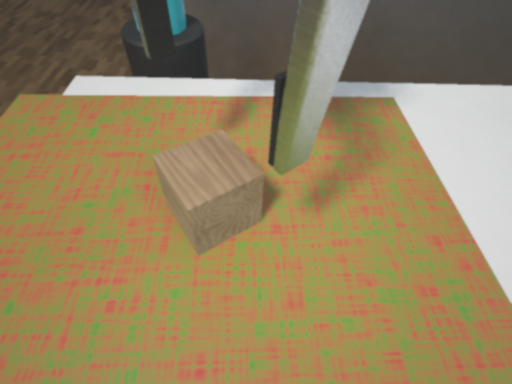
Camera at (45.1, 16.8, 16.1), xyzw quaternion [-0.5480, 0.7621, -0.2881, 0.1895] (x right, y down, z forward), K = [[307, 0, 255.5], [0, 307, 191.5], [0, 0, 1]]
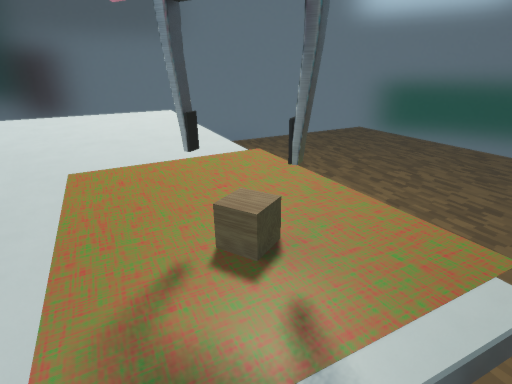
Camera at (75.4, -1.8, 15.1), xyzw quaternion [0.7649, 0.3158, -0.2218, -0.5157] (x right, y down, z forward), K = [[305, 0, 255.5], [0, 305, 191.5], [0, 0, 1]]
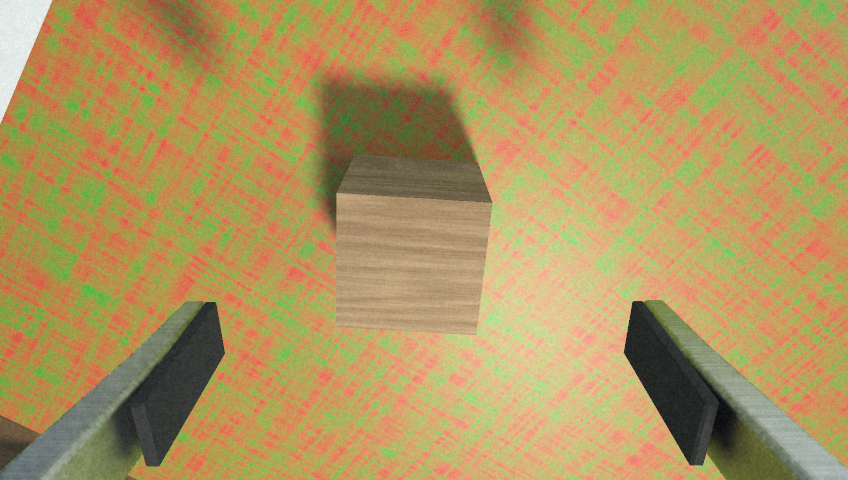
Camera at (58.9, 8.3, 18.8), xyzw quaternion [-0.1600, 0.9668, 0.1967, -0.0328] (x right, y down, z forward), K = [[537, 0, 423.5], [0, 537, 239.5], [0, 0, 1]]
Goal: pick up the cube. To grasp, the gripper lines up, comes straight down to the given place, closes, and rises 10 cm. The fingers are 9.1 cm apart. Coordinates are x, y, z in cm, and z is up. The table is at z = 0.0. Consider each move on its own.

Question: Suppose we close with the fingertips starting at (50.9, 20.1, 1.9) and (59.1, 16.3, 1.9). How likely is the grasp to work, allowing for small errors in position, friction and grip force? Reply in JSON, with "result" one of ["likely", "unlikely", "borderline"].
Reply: {"result": "unlikely"}

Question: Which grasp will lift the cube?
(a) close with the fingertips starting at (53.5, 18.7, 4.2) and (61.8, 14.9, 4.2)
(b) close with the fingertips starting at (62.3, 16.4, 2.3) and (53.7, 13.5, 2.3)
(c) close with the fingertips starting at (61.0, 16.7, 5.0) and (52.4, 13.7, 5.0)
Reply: (b)

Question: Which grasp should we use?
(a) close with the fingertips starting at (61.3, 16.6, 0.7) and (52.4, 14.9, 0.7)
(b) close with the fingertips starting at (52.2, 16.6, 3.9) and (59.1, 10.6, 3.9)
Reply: (a)
